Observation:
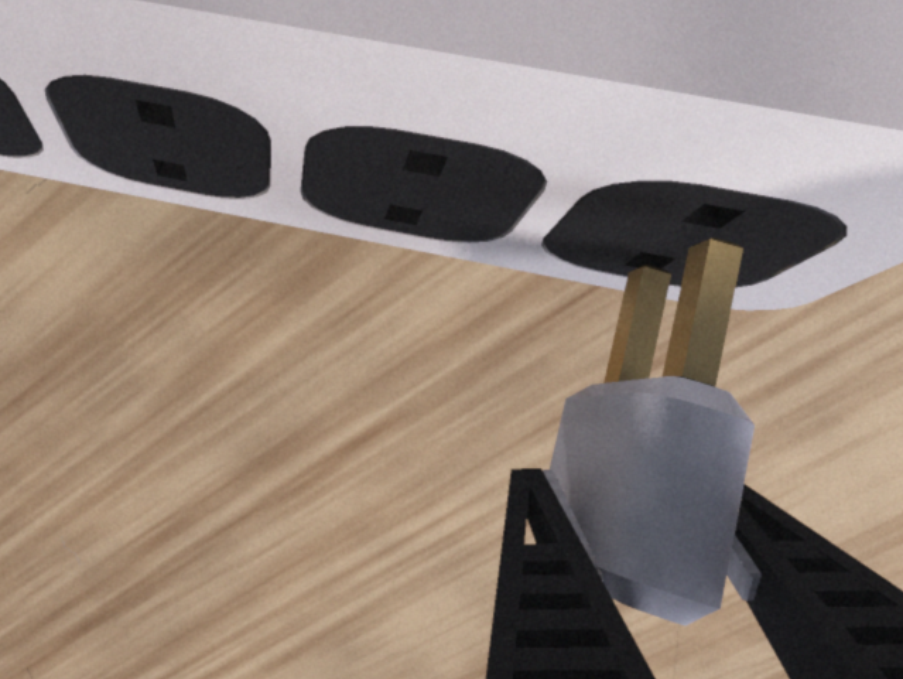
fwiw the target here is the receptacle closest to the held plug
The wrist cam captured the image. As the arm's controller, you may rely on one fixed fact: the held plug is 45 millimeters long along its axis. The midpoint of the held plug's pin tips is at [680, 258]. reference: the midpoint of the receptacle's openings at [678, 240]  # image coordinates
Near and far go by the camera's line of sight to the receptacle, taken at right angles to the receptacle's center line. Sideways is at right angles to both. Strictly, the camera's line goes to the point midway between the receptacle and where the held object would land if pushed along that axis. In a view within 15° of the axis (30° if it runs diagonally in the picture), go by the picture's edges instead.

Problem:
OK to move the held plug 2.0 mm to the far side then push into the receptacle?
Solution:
No. Tilt the held plug's tail end 8° right and 4° to the near side, pivoting on its tip. Then make that move, and guide it straight in.
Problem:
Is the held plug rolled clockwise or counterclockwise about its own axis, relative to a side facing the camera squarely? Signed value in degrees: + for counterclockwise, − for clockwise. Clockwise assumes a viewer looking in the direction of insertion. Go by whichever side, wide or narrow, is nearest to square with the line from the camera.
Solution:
-19
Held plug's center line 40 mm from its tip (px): [618, 551]
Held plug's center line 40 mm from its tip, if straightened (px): [662, 562]
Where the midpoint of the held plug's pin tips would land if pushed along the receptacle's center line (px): [681, 236]
